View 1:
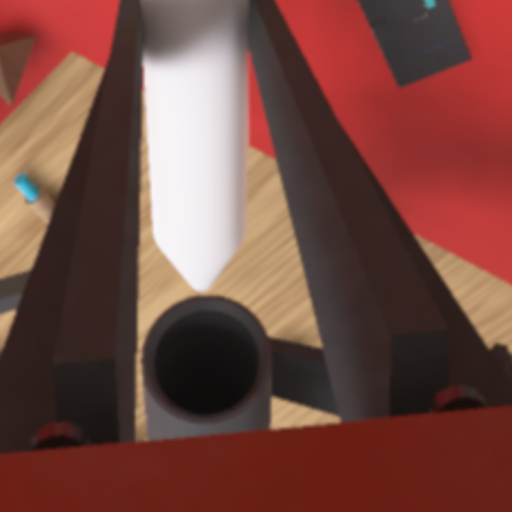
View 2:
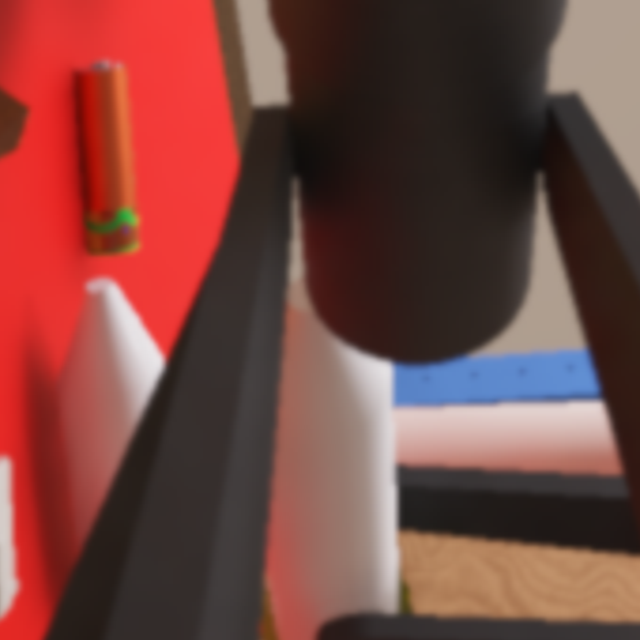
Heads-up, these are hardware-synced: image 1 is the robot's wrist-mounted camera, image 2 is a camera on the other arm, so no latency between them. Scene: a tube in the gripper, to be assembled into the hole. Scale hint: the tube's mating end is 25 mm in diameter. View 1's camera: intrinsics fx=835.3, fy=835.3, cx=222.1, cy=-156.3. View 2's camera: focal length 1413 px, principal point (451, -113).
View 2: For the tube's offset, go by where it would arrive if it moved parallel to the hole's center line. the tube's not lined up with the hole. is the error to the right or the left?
to the left
